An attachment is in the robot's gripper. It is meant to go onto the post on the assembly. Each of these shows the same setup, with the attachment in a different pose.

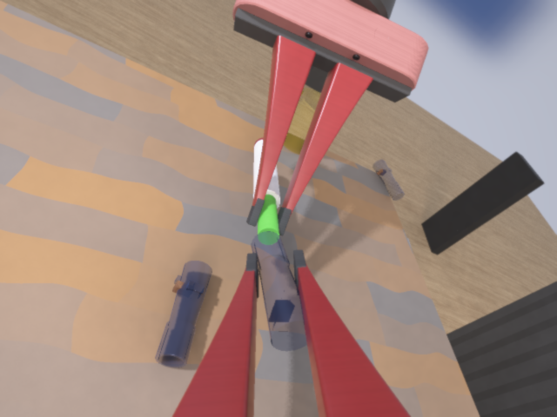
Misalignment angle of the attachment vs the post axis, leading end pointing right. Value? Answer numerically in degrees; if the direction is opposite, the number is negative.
-9
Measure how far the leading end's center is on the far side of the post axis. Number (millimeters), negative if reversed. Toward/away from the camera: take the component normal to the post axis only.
-4.6
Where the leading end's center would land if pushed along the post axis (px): (265, 230)
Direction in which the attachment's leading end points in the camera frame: [-0.21, -0.54, 0.82]

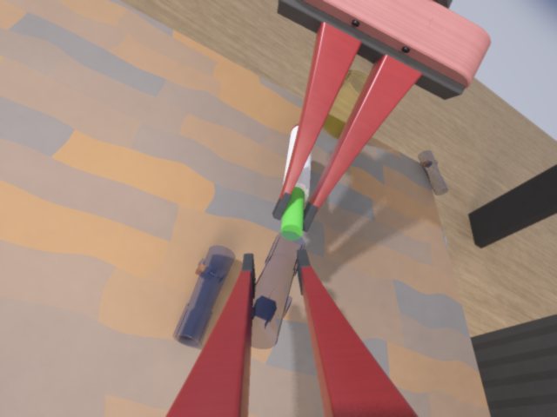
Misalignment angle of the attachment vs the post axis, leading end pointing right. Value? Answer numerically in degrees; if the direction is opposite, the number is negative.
10
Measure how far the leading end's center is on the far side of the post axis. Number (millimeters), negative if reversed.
-2.4
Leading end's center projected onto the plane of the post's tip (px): (291, 229)
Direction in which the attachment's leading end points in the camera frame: [0.26, -0.52, 0.81]

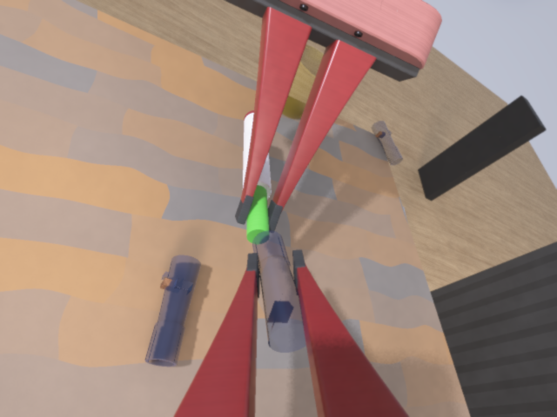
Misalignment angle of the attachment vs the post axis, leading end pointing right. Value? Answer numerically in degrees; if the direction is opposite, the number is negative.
-7
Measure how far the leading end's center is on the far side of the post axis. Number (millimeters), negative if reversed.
0.6
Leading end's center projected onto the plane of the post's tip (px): (267, 237)
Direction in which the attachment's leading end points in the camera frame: [-0.18, -0.57, 0.80]

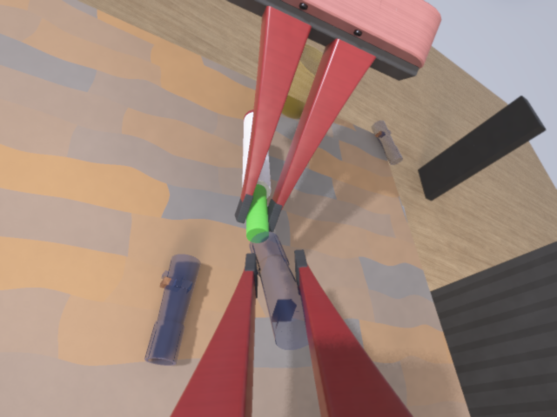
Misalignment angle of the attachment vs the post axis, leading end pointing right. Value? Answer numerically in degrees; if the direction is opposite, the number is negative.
-11
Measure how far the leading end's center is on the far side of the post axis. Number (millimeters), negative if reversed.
1.8
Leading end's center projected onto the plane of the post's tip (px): (264, 237)
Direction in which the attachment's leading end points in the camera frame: [-0.25, -0.53, 0.81]

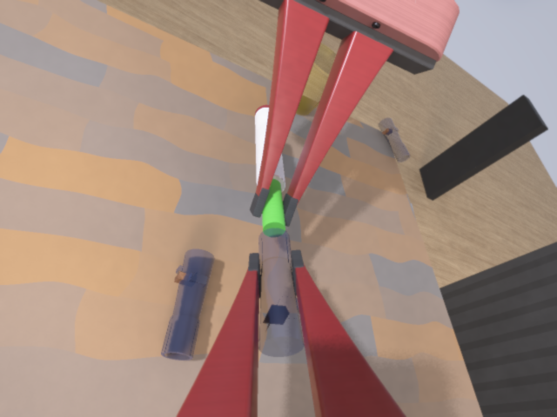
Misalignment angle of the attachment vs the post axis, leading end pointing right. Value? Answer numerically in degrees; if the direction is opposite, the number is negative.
0
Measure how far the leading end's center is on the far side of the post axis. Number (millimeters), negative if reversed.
1.7
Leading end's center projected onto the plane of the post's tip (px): (273, 231)
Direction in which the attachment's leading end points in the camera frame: [-0.06, -0.69, 0.72]
